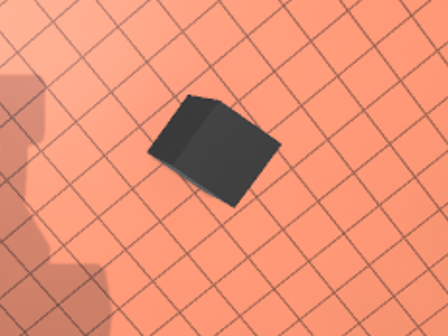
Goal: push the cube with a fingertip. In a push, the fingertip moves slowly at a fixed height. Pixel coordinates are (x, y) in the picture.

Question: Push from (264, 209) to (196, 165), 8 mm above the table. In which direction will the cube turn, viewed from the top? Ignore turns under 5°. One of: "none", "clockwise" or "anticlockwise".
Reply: clockwise
